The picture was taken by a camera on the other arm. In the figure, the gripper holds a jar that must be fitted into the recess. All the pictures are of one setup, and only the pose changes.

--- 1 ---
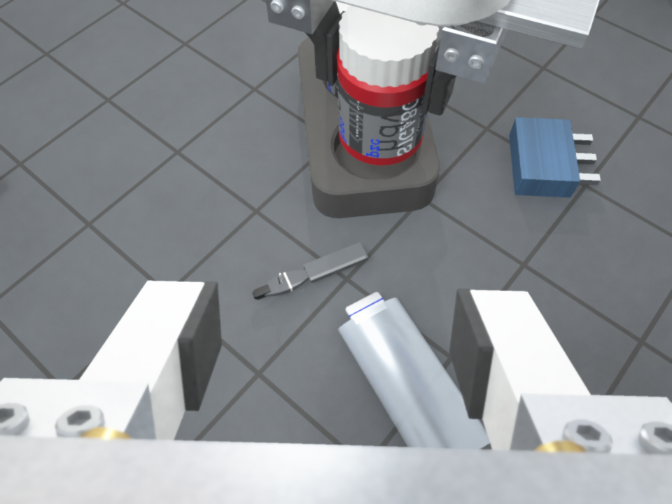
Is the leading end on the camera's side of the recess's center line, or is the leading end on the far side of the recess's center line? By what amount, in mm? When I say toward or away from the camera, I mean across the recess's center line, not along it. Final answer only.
Camera's side, 3 mm
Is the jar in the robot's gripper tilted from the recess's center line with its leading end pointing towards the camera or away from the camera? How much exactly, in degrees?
0°
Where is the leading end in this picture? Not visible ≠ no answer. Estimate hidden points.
(380, 134)
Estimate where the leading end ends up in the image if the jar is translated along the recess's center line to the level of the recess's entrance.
(379, 147)

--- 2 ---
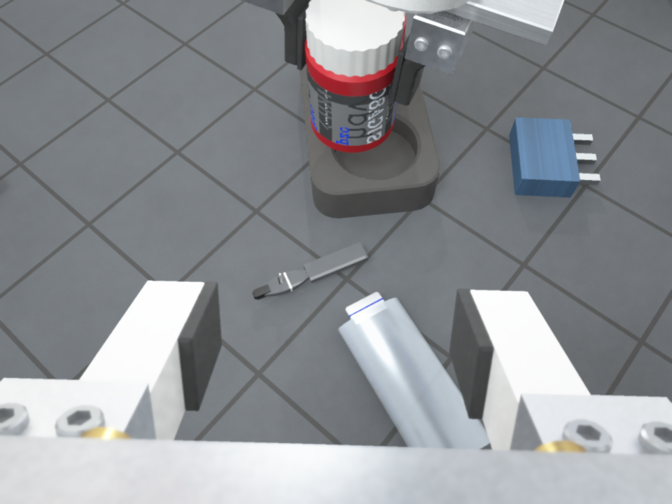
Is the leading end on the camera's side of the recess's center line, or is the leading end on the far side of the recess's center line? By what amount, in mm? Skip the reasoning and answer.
Far side, 3 mm
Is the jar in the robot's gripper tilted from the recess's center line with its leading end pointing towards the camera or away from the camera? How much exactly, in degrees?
Away, 2°
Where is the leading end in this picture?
(352, 121)
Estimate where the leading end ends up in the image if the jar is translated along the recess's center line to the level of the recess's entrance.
(352, 137)

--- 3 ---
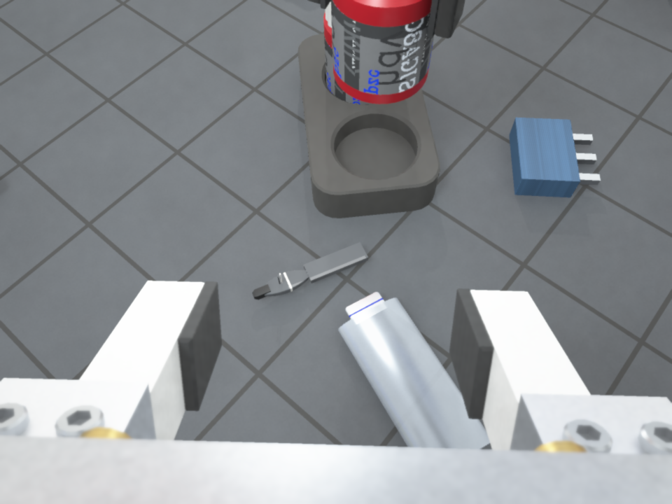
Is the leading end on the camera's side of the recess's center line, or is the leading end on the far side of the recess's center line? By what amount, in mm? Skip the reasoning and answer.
0 mm
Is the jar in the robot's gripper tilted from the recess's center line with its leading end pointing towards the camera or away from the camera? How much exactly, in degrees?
0°
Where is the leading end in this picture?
(380, 72)
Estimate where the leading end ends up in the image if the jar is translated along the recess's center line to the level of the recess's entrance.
(375, 143)

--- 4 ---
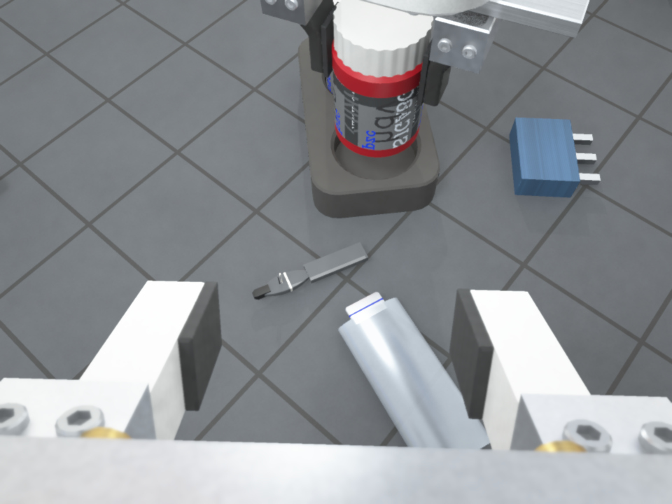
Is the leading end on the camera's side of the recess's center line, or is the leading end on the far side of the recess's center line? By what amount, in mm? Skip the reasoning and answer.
0 mm
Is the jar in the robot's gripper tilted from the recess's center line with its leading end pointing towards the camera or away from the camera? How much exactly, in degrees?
0°
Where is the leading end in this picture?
(376, 127)
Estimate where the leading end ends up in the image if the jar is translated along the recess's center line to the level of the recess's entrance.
(375, 143)

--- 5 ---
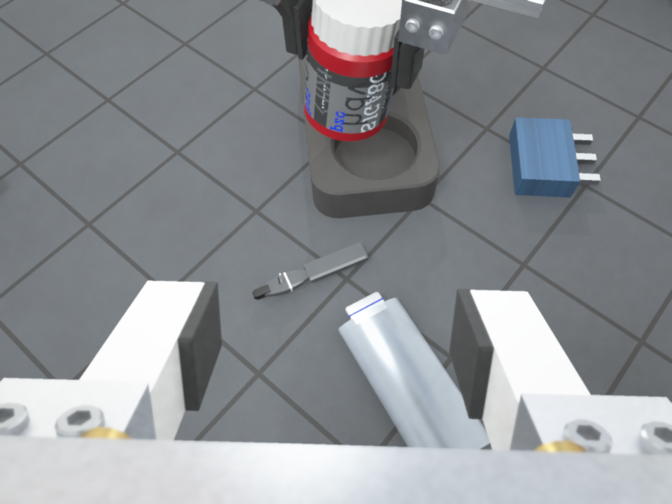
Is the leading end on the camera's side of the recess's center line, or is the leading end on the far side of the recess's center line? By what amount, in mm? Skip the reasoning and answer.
Far side, 6 mm
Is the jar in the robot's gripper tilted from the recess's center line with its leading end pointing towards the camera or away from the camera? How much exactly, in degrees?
Towards, 2°
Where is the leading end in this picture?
(345, 112)
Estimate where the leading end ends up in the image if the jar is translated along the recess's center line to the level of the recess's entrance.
(345, 132)

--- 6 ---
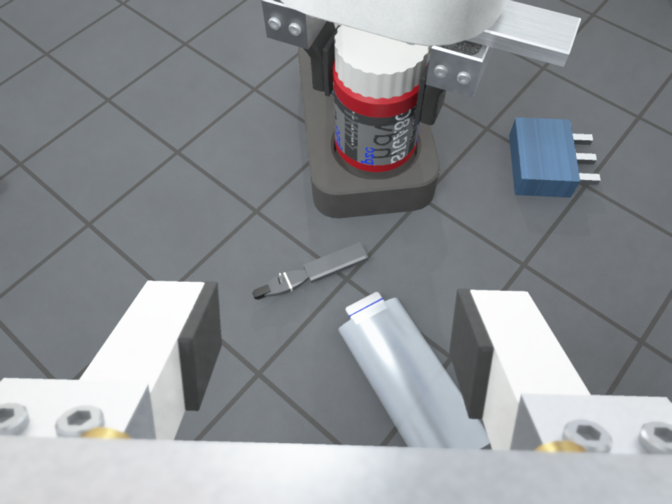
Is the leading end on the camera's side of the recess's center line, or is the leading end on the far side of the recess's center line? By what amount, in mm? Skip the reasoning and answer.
0 mm
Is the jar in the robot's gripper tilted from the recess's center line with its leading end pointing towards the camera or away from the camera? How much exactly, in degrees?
0°
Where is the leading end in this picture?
(375, 142)
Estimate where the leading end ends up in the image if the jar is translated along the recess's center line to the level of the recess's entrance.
(375, 142)

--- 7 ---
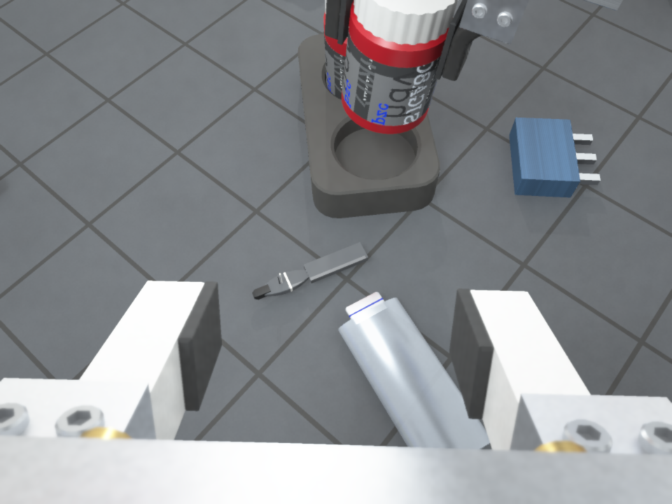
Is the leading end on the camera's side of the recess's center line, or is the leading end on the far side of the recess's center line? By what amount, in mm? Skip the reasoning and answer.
Far side, 2 mm
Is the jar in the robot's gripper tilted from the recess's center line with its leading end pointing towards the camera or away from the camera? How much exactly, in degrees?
Towards, 1°
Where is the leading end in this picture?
(384, 103)
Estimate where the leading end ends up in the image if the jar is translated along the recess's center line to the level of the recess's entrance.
(381, 139)
